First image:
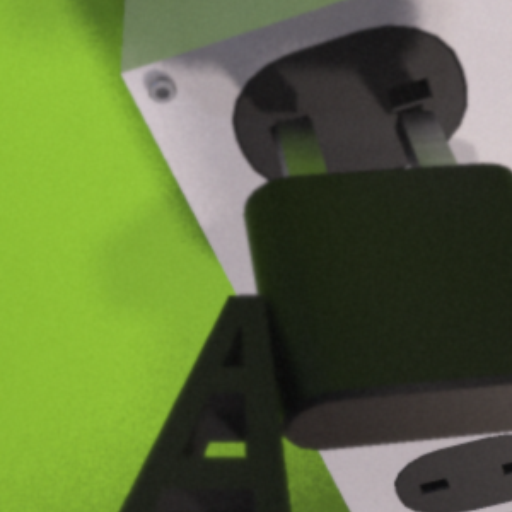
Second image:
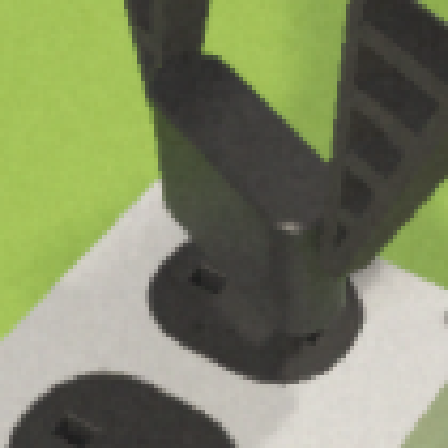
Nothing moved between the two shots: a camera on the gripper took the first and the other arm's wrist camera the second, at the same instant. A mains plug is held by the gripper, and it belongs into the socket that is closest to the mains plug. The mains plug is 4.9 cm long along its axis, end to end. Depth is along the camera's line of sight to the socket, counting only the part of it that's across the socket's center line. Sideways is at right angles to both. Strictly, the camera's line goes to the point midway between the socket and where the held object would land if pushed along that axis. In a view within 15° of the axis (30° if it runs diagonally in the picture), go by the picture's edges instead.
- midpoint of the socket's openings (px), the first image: (350, 113)
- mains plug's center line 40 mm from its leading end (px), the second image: (246, 169)
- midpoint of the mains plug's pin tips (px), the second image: (255, 297)
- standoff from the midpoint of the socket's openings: 1.9 mm
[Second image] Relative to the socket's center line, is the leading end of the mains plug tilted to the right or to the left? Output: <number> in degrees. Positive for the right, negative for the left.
4
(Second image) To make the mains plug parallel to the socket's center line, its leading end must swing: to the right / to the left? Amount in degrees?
left, 4 degrees
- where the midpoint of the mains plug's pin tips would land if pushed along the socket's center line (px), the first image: (350, 114)
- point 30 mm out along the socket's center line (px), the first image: (396, 247)
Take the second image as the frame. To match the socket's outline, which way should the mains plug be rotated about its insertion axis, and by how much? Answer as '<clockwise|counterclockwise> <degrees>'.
counterclockwise 21
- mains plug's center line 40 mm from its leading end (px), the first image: (429, 342)
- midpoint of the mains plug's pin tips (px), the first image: (352, 121)
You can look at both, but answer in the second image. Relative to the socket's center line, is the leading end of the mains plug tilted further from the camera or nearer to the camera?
further
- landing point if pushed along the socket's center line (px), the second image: (255, 303)
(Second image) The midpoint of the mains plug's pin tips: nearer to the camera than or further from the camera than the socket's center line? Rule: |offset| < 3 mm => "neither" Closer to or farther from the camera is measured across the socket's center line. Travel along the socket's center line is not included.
neither
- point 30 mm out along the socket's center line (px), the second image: (262, 195)
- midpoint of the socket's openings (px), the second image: (255, 302)
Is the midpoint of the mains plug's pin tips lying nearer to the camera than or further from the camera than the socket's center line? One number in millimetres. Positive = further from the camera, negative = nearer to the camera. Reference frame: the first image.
0.3
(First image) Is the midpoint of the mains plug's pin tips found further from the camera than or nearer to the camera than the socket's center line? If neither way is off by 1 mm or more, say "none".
none
